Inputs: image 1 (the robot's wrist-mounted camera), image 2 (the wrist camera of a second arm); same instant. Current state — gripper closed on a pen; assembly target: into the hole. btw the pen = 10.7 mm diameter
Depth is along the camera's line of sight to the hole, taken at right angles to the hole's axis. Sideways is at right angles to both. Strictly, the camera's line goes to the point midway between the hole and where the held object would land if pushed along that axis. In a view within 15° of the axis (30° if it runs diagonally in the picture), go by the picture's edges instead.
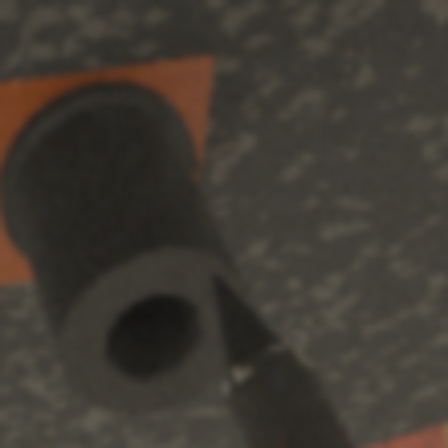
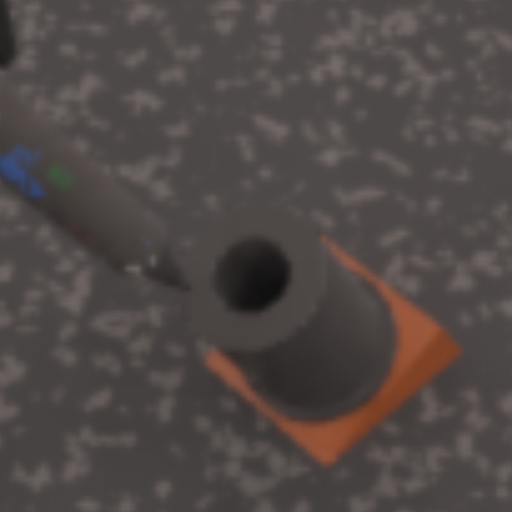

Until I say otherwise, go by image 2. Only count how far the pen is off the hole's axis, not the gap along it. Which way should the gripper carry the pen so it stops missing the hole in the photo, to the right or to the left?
It should carry it to the right.
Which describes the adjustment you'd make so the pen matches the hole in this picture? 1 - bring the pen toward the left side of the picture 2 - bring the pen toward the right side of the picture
2
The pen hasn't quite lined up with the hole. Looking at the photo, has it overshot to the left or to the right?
It has overshot to the left.
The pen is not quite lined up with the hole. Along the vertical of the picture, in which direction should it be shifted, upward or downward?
Upward
